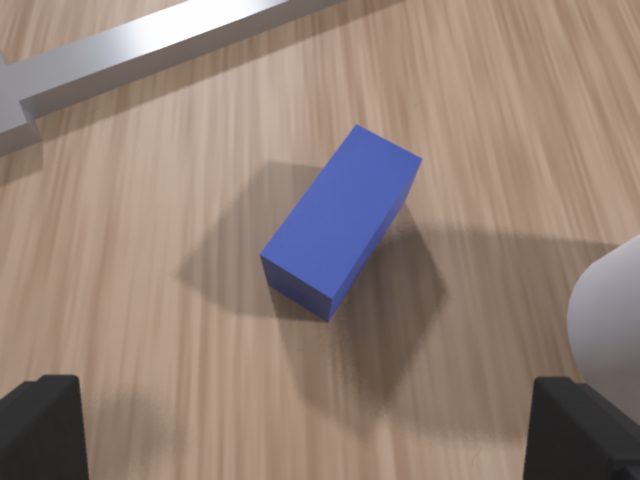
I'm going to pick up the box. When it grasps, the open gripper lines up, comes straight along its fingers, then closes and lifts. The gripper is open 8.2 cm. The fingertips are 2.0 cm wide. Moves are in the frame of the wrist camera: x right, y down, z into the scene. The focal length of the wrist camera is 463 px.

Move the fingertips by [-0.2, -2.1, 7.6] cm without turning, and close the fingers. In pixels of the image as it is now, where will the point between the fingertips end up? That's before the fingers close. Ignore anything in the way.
[307, 281]

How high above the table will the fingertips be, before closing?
2.9 cm

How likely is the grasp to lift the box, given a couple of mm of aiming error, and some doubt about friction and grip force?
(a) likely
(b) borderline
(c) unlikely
c

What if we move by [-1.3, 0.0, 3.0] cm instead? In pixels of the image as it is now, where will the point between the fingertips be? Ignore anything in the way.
[258, 381]
